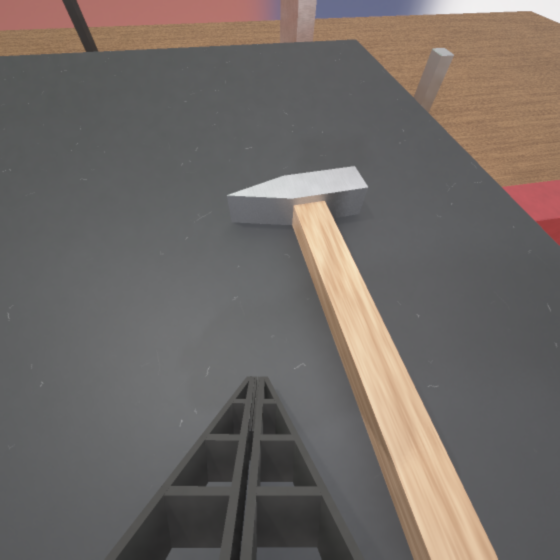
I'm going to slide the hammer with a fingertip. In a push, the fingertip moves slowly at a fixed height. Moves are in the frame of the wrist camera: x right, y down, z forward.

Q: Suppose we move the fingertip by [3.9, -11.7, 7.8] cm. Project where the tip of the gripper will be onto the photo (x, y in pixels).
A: [310, 215]

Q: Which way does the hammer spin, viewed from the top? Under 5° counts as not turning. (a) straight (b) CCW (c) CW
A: b
